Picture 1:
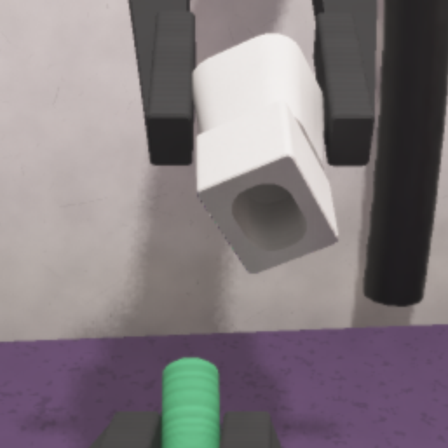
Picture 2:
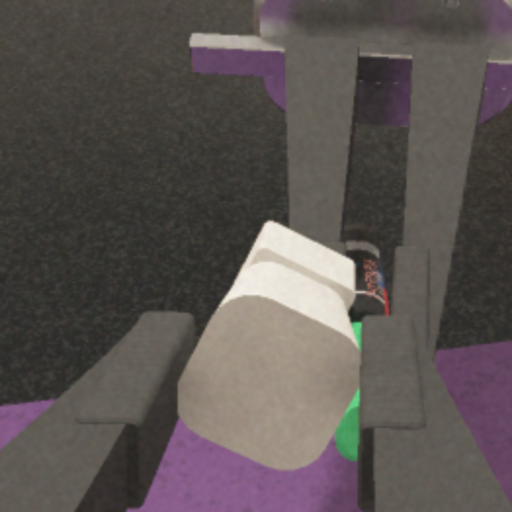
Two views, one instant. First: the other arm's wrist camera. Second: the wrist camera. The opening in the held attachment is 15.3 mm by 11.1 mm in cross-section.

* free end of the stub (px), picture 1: (190, 375)
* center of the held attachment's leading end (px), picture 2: (285, 292)
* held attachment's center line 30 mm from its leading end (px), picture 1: (260, 121)

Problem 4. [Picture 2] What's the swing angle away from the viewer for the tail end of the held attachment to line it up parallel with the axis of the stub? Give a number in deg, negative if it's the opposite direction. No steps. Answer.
-2

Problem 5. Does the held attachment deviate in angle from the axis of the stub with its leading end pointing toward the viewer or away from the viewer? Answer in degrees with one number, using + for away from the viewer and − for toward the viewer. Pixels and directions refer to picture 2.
-2
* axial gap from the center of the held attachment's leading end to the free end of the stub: 9.6 mm

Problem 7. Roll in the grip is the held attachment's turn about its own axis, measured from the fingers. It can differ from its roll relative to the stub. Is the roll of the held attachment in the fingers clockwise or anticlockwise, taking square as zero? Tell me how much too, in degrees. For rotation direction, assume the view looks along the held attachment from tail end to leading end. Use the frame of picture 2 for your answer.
clockwise, 27 degrees
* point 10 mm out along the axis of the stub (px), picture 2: (362, 454)
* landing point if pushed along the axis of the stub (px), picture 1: (273, 256)
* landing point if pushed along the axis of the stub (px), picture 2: (288, 277)
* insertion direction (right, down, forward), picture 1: [0.06, 0.72, -0.69]
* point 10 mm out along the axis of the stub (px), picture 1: (190, 336)

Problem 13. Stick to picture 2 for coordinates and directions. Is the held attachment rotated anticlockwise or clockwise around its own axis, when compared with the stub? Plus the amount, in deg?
clockwise, 27 degrees
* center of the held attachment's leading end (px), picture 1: (269, 218)
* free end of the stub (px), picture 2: (361, 431)

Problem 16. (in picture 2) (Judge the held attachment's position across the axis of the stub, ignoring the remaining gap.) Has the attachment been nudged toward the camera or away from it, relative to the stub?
Toward it
